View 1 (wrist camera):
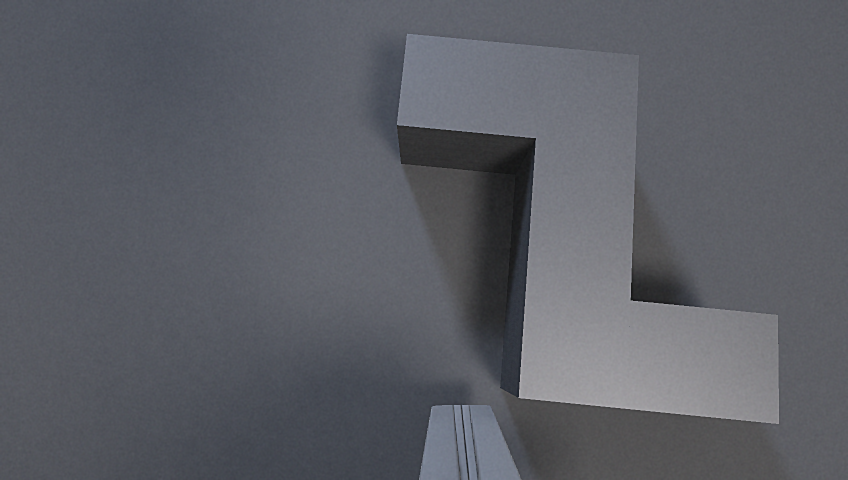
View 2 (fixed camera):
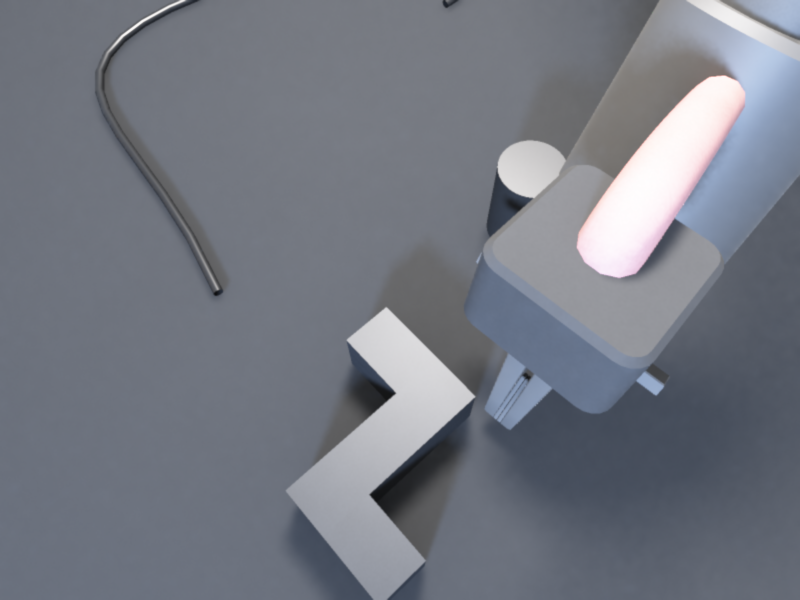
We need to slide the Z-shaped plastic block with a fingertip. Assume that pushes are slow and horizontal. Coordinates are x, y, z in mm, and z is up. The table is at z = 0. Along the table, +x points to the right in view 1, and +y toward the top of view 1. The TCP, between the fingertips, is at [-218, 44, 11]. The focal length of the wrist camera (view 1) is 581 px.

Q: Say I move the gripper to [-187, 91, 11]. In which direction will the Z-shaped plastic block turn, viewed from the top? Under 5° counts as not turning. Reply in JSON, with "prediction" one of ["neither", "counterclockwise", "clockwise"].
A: {"prediction": "counterclockwise"}

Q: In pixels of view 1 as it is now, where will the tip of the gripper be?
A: [573, 227]

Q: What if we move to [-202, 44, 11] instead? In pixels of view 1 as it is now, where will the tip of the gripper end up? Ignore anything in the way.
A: [525, 410]
